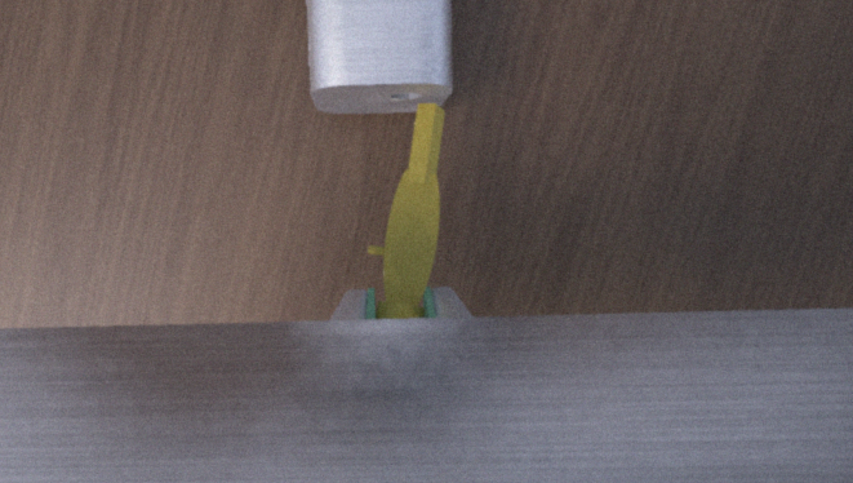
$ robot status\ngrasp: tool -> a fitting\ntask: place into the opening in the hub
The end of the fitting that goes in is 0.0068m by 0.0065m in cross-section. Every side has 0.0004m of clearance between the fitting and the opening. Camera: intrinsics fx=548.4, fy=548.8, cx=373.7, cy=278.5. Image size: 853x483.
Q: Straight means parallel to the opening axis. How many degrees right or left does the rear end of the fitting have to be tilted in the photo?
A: 9° right.
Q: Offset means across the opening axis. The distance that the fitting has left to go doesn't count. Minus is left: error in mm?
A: 5.4 mm
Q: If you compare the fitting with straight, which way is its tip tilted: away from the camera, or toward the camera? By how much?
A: Away from the camera, 14 degrees
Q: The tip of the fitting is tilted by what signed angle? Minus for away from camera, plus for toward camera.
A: -14°
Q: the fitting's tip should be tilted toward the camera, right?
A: yes
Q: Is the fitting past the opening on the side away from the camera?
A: Yes
